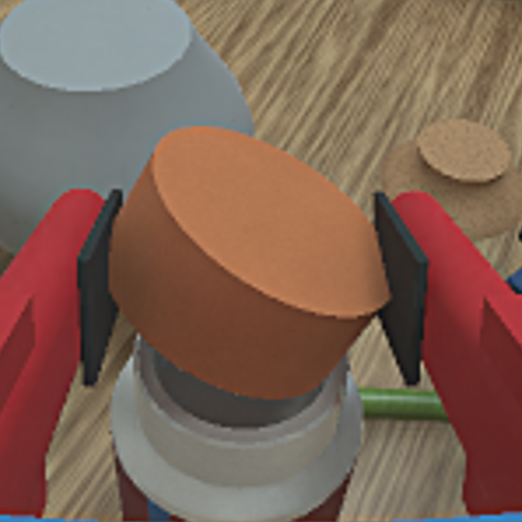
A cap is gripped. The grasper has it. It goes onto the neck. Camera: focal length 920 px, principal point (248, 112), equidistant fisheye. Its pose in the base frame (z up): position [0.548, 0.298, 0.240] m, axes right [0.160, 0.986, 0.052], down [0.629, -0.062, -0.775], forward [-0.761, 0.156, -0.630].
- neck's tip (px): (242, 353)
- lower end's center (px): (221, 297)
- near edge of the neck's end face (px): (237, 442)
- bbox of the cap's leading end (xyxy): [100, 209, 333, 399]
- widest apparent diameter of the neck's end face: 208 px
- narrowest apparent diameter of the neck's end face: 166 px
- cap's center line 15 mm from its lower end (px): (263, 236)
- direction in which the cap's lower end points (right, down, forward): [-0.48, 0.78, 0.40]
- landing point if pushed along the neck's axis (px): (219, 344)
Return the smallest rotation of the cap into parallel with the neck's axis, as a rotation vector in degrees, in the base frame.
[27, 7, 0]
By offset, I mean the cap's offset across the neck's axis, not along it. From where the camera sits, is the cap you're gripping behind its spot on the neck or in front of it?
Behind
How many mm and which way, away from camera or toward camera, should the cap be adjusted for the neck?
2 mm toward the camera.
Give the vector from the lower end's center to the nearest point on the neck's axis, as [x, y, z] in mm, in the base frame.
[2.5, 3.9, 0.0]
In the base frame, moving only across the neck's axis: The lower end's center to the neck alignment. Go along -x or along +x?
+x
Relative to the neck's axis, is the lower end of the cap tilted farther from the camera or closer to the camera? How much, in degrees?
13 deg closer
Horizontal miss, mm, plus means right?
-4 mm
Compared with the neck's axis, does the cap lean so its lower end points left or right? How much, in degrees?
25 deg left
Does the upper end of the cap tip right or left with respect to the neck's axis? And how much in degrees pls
25 deg right
